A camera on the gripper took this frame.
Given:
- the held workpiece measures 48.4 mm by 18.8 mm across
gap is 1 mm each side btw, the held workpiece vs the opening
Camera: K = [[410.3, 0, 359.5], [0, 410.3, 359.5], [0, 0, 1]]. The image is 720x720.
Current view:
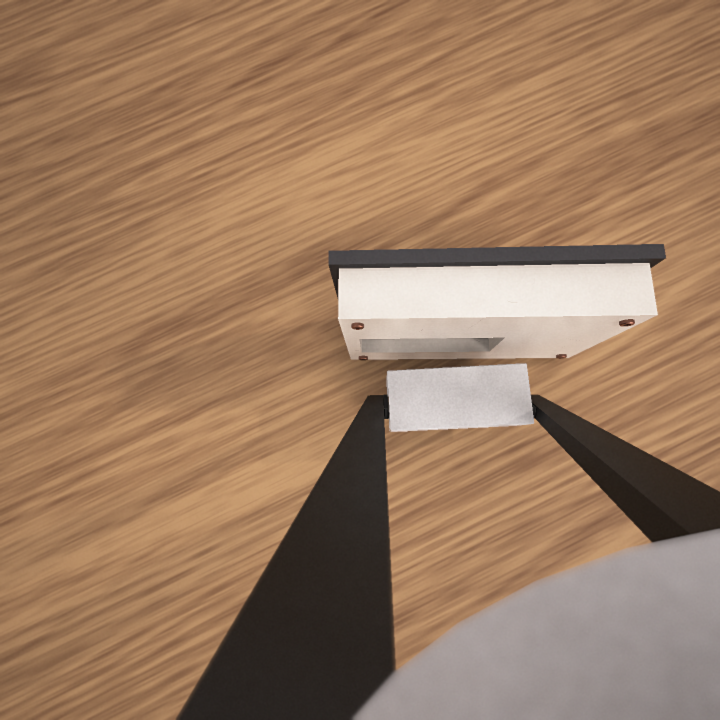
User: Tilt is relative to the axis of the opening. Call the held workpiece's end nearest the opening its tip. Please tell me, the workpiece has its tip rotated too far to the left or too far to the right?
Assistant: Too far to the left.
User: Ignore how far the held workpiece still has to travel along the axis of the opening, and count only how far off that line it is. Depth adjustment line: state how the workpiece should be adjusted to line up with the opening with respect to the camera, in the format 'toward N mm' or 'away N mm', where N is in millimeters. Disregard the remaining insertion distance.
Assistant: toward 3.8 mm
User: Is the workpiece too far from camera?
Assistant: Yes
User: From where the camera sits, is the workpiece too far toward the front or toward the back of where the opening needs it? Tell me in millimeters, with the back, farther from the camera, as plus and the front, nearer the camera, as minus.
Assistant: +3.8 mm
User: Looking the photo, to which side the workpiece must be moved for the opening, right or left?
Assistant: Left
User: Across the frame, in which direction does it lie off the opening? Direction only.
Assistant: right
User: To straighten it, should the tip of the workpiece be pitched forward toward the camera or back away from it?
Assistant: The tip should be pitched back away from the camera.
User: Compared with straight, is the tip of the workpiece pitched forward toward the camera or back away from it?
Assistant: The tip is pitched forward toward the camera.
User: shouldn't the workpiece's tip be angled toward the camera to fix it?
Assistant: no
